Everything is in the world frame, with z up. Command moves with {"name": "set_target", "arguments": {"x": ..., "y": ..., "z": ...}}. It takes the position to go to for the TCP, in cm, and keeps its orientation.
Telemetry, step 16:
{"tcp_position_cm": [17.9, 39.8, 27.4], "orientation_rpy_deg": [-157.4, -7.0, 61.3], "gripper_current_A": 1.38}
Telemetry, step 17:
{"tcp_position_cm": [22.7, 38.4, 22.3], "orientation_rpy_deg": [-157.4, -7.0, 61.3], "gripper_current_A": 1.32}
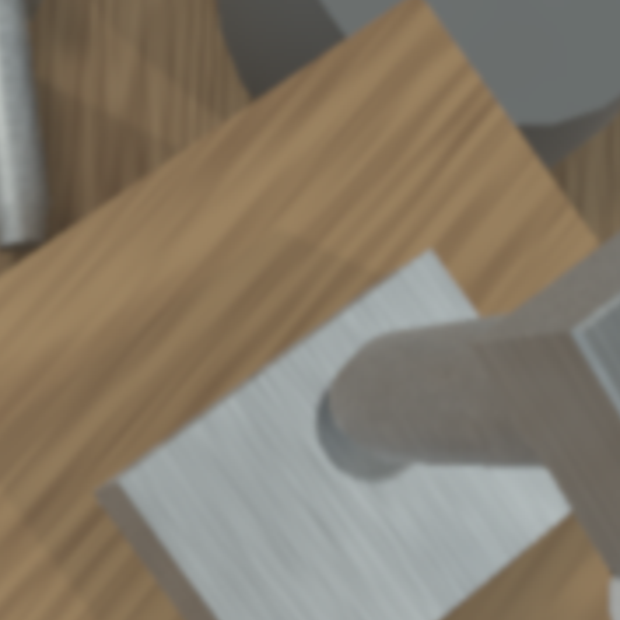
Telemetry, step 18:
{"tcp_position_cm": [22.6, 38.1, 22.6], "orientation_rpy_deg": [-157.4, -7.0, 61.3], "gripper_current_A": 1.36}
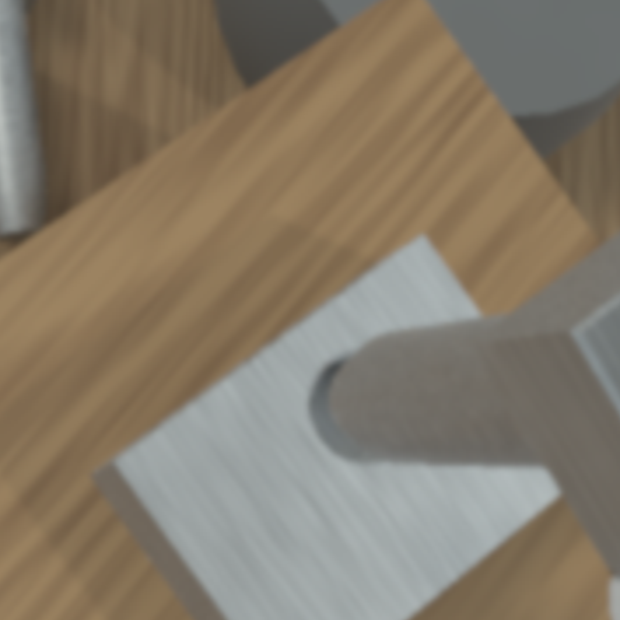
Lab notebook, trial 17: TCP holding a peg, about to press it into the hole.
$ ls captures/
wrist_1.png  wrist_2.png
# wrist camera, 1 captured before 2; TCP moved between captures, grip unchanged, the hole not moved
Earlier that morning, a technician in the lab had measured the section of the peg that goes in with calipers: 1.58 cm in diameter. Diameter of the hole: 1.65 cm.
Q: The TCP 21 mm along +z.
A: {"name": "set_target", "arguments": {"x": 22.6, "y": 38.1, "z": 24.7}}

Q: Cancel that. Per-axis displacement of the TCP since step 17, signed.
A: [-0.1, -0.3, 0.3]
